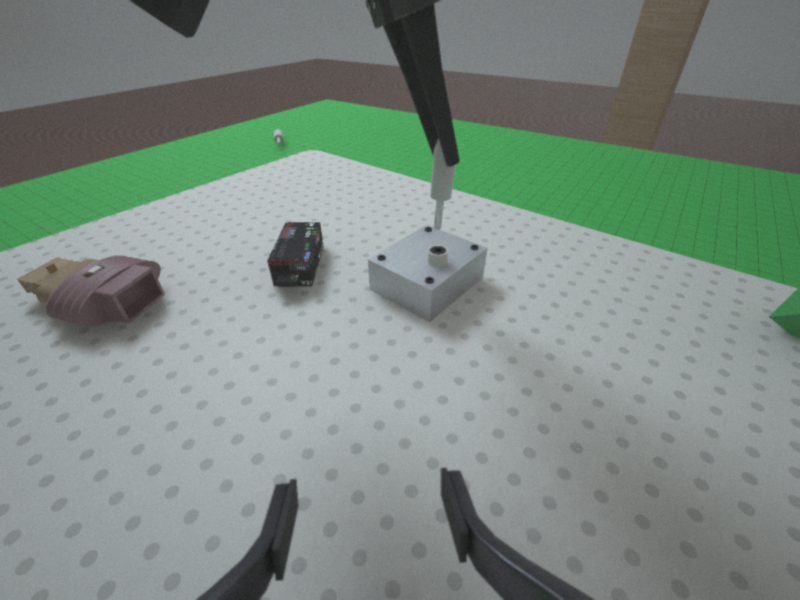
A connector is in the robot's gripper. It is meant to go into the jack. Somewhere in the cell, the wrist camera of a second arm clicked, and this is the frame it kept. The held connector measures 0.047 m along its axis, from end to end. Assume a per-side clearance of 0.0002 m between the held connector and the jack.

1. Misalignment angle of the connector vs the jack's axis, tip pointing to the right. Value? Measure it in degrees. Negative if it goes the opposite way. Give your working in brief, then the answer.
Tip at (437, 228)
30 mm back along its center line: (443, 172)
If it were straight, that would be at (440, 172)
The difference has a component of 2.6 px to the right
At about 2.12 px/mm, that's 2.6 / 2.12 = 1.2 mm
Its tail end leans asin(1.2 / 30) = 2° that way, so its tip points to the left
Final answer: -2
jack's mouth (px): (438, 250)
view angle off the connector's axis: 61°
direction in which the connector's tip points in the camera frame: [-0.03, 0.77, 0.64]
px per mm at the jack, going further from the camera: 1.0
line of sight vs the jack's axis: 59°
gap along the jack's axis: 12.1 mm
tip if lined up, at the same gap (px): (439, 230)
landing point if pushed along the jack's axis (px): (436, 248)
